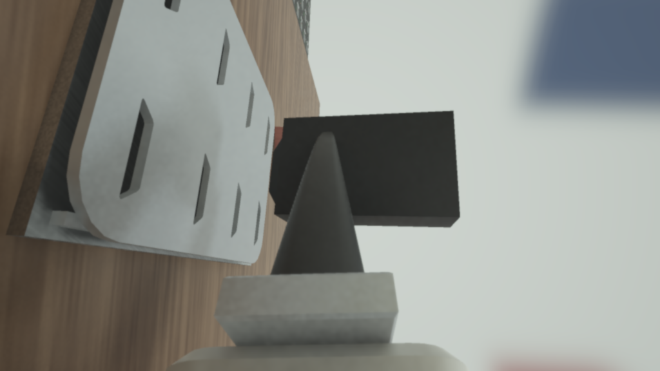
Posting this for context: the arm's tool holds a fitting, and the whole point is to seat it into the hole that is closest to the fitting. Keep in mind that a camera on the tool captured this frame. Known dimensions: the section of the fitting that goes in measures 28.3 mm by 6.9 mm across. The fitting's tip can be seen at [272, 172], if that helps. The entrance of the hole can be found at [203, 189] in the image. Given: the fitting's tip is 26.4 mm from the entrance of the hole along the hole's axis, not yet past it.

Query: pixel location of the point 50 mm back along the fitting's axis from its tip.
[397, 171]
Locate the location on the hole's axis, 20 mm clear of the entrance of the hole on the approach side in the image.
[252, 191]
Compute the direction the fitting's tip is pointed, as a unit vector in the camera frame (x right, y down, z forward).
[-0.98, 0.00, 0.19]
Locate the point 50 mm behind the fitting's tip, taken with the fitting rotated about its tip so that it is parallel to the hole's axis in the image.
[396, 176]
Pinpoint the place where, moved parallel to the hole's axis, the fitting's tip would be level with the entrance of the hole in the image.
[209, 170]
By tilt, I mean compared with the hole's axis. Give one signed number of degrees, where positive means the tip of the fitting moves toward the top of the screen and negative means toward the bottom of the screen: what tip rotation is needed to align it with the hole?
2
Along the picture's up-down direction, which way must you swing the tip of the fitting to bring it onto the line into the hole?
Upward
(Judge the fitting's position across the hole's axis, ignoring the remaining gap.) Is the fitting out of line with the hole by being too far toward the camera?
No
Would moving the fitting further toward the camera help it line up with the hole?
Yes
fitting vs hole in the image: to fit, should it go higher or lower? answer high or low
low
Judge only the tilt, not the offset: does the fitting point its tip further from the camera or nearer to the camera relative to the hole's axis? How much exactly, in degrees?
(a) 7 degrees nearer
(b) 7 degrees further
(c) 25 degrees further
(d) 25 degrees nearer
b
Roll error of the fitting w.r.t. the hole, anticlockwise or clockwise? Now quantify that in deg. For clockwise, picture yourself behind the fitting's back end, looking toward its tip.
clockwise, 1 degree
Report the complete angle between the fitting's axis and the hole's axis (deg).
8 degrees
